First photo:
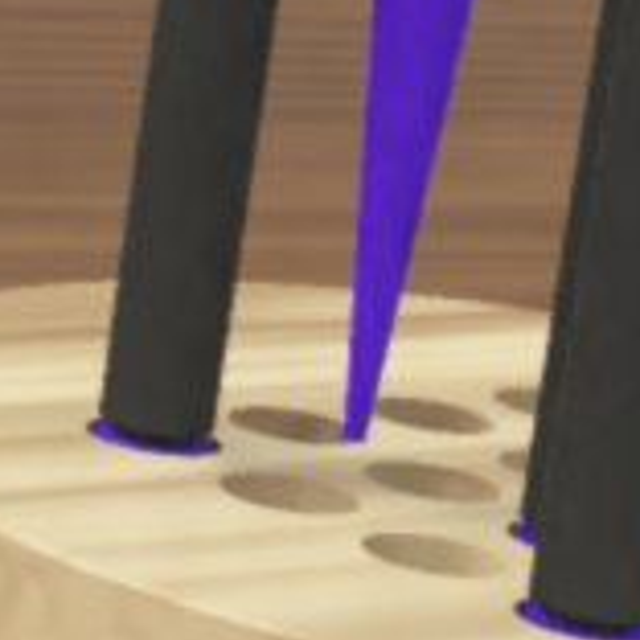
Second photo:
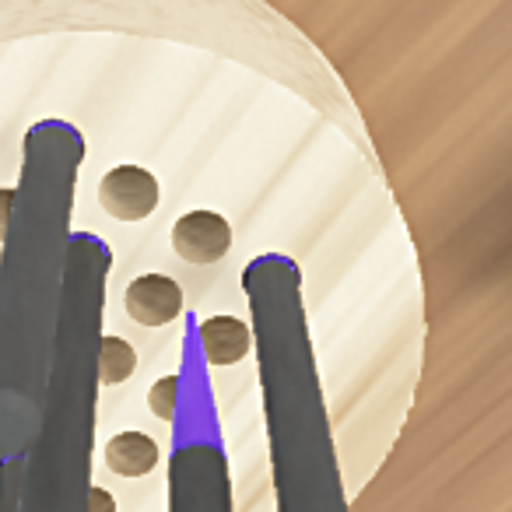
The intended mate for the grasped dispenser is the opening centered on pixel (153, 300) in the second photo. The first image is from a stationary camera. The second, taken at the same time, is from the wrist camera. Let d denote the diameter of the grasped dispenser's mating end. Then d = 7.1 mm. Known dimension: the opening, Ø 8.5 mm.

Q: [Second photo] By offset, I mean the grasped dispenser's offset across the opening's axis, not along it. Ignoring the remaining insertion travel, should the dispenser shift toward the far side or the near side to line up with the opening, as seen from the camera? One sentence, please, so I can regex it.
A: It should shift toward the near side.
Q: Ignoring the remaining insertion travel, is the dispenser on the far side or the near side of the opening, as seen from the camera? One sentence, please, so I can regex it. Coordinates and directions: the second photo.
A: It is on the far side.
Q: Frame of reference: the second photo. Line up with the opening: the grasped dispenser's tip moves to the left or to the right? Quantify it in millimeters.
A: Left, 5.3 mm
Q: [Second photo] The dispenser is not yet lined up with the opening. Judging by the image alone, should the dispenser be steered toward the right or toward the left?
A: Toward the left
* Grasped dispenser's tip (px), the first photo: (354, 440)
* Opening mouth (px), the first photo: (431, 481)
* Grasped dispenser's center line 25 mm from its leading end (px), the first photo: (415, 49)
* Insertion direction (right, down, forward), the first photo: [-0.11, 0.98, 0.18]
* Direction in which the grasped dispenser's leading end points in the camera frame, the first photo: [-0.11, 0.98, 0.18]
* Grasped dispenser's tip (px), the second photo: (190, 314)
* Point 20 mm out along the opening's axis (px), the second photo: (153, 376)
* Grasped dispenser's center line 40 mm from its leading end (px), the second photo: (199, 490)
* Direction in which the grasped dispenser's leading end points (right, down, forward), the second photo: [0.00, -0.43, 0.90]
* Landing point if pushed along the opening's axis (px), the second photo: (190, 310)
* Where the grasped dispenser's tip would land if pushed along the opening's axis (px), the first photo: (351, 457)
